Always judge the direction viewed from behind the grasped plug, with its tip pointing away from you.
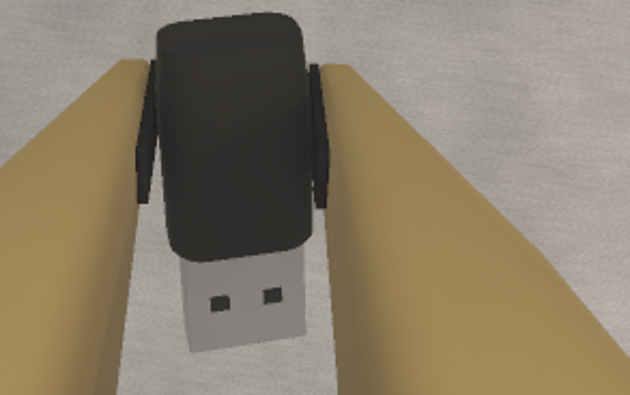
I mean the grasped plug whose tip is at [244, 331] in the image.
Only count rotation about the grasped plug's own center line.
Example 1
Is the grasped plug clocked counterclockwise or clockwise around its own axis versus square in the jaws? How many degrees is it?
counterclockwise, 11°
